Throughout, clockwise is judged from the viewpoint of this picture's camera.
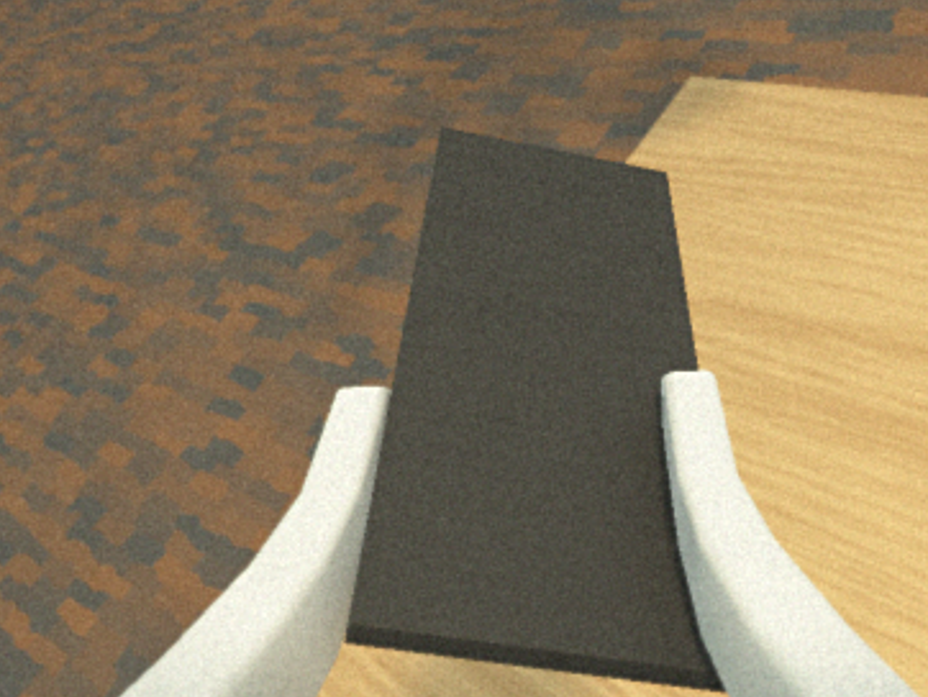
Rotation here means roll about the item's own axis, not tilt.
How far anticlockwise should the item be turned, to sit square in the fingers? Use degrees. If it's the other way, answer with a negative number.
16.6

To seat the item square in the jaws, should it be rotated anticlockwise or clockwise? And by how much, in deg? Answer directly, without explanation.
16.6° anticlockwise
